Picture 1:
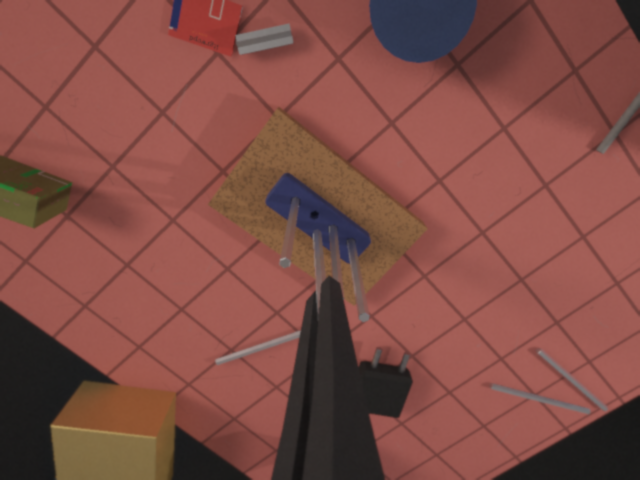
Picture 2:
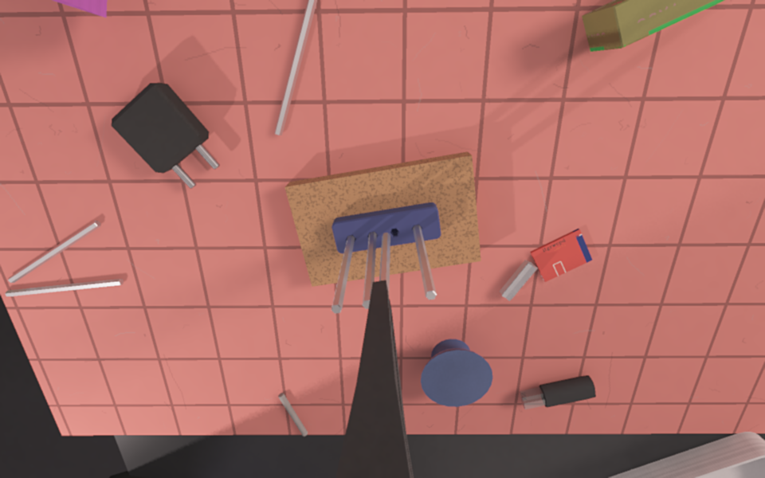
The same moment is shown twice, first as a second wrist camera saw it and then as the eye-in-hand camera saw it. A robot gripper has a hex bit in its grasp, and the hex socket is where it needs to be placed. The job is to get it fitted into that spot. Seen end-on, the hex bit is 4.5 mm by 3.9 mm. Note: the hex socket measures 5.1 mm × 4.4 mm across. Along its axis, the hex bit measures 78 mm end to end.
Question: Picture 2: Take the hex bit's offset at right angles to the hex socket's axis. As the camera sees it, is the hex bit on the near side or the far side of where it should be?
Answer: the near side
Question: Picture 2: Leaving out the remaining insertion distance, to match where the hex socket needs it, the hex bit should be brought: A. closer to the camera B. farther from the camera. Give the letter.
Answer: B
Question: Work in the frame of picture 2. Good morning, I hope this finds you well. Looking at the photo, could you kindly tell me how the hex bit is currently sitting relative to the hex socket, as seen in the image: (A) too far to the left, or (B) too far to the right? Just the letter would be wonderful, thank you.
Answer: A
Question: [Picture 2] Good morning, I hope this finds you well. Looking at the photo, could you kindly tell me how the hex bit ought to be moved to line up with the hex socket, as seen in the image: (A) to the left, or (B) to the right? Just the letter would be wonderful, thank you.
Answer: B
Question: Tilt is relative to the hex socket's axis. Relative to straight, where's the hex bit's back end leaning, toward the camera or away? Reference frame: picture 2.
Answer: It's leaning away from the camera.
